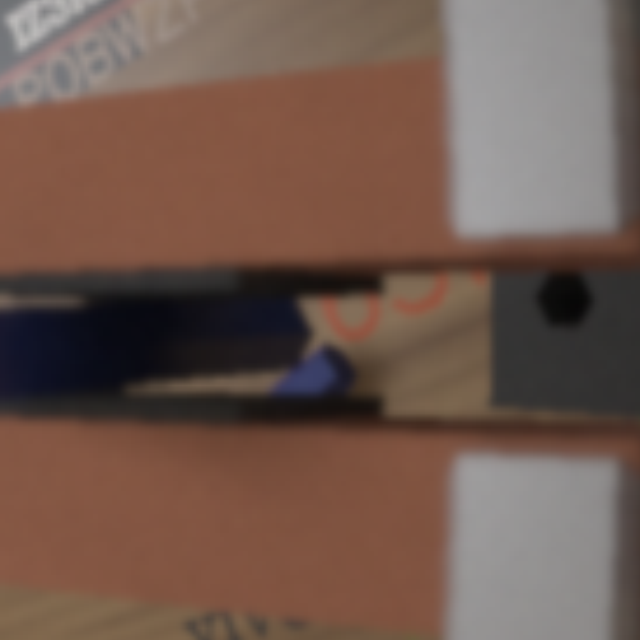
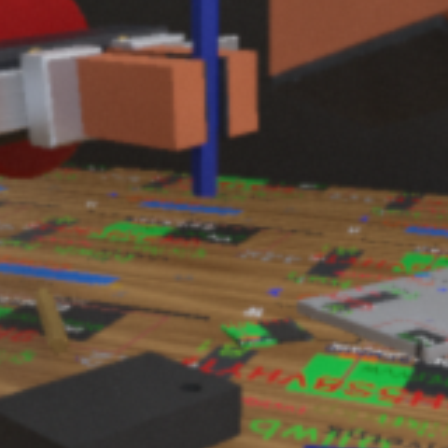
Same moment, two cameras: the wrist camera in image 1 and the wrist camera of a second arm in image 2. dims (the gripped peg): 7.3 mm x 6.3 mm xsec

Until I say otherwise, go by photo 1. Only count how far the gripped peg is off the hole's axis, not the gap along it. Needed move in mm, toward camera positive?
4.5 mm
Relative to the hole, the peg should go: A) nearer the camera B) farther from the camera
A
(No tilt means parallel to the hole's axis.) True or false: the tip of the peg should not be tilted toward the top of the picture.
False
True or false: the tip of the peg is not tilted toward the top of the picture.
True
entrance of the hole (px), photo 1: (564, 299)
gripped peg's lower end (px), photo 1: (278, 333)
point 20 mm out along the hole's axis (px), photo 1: (501, 308)
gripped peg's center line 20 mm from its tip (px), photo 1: (143, 342)
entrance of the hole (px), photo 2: (191, 387)
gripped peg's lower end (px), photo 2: (204, 194)
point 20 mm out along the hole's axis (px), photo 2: (192, 326)
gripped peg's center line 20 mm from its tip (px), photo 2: (205, 120)
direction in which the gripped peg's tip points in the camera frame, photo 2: [0.00, 0.89, 0.46]
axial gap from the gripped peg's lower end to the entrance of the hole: 59.7 mm
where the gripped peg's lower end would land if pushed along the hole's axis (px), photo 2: (201, 391)
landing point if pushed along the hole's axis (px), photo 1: (529, 299)
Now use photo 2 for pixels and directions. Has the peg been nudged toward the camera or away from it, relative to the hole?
Toward it
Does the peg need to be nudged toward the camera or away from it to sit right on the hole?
Away from it
